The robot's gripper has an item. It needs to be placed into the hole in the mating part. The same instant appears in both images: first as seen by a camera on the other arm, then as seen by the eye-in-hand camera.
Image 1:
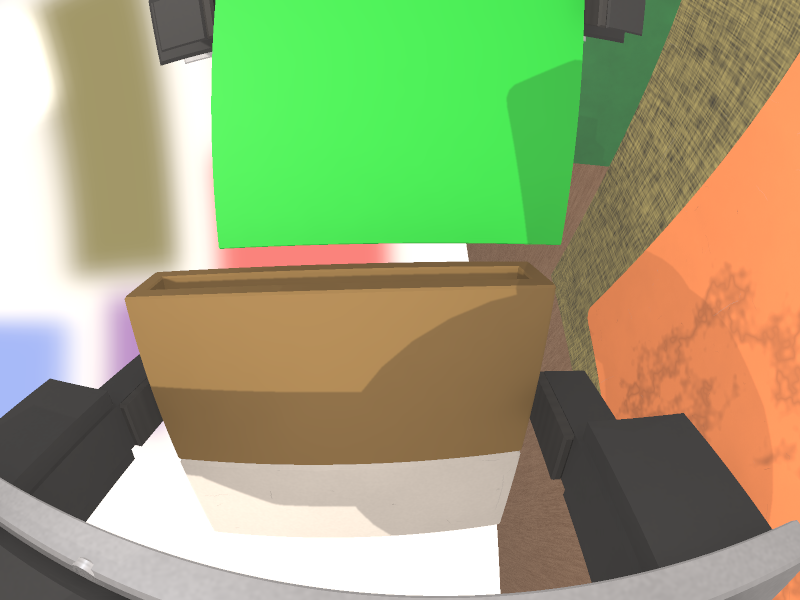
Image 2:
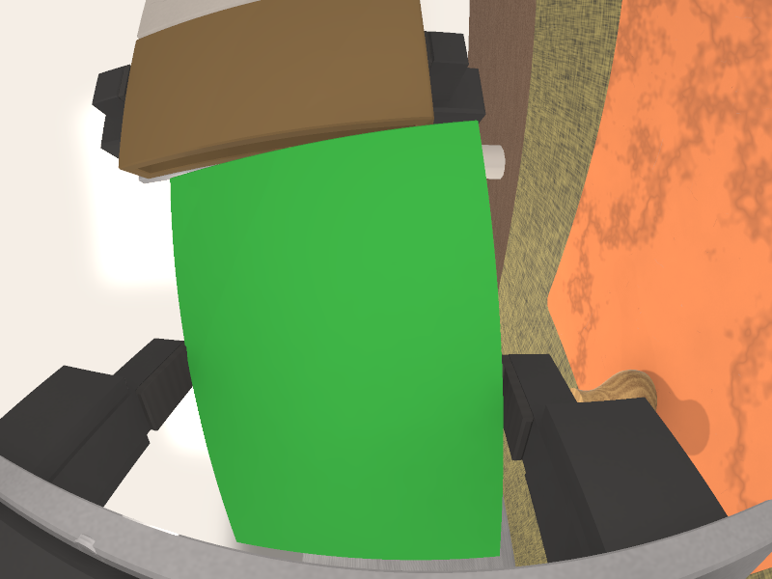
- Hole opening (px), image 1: [333, 275]
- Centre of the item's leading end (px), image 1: [401, 240]
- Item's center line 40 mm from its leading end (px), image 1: [412, 22]
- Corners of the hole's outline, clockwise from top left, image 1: [147, 289], [162, 277], [518, 266], [531, 278]
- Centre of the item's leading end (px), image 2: [307, 147]
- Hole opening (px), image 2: [262, 147]
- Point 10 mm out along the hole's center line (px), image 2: [262, 189]
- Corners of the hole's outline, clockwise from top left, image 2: [136, 169], [415, 125], [415, 135], [150, 174]
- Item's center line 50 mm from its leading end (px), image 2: [333, 395]
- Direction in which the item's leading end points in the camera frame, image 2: [-0.10, -0.99, -0.07]
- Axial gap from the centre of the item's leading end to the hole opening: 4 mm
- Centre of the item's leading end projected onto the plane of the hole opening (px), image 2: [306, 128]
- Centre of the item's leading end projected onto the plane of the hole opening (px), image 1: [401, 261]
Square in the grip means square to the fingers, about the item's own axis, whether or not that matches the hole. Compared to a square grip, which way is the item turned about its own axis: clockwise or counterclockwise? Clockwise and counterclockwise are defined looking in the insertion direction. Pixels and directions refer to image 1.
Counterclockwise
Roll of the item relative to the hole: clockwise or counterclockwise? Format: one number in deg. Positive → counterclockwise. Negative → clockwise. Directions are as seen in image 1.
6
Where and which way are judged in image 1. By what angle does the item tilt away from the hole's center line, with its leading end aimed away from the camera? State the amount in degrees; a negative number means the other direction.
1
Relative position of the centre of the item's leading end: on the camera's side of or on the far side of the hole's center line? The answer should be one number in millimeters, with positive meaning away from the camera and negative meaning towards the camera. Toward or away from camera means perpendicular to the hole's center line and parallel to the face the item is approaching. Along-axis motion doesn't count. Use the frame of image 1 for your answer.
7
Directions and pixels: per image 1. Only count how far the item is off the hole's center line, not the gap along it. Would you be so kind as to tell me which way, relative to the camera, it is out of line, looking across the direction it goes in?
Away from the camera
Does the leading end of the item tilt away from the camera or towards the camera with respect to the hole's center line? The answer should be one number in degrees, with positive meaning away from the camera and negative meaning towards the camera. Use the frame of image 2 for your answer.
-1
